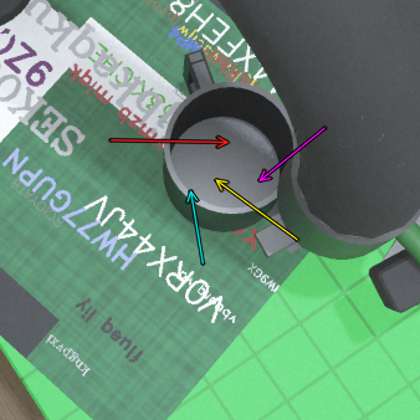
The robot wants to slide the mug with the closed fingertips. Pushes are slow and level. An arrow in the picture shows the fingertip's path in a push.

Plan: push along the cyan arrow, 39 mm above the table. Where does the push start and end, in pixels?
From (202, 263) to (190, 191)

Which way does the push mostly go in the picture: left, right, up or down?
up

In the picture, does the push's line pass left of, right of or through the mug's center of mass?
Left of it

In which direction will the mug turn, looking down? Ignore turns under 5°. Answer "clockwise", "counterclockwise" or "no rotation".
clockwise
